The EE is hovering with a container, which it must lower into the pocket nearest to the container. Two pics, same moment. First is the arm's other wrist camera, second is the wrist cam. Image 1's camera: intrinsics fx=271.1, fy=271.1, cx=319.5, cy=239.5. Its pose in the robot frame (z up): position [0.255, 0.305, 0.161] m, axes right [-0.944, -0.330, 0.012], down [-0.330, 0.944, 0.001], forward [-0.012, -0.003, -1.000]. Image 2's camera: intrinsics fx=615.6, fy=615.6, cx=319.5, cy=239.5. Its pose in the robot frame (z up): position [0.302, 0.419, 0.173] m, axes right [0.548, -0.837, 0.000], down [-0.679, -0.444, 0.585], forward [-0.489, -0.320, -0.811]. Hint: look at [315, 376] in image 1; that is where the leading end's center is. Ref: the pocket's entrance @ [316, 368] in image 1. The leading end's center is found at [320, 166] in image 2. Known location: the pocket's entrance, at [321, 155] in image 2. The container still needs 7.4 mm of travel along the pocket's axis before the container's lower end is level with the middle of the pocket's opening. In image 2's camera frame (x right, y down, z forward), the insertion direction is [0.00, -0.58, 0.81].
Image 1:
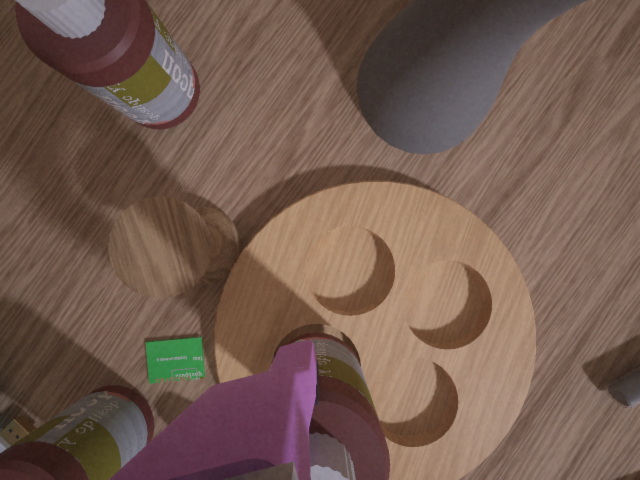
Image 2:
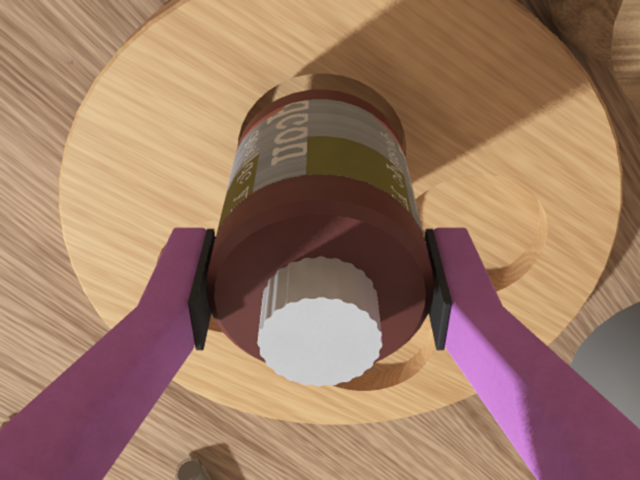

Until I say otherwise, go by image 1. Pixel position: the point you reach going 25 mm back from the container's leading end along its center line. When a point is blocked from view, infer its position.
[315, 406]
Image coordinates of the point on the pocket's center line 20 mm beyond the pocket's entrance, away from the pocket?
[316, 389]
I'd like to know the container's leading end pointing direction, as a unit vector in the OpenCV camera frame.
[-0.01, 0.00, 1.00]
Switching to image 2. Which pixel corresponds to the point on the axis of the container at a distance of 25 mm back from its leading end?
[320, 215]
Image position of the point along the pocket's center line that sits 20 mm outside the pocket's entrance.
[322, 190]
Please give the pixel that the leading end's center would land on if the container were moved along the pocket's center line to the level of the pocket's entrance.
[320, 154]
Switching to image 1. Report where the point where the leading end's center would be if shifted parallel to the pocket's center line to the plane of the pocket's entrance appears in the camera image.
[315, 369]
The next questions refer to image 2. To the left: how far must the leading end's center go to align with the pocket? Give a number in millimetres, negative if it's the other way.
-0.5
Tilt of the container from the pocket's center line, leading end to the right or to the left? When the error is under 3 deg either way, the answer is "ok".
ok
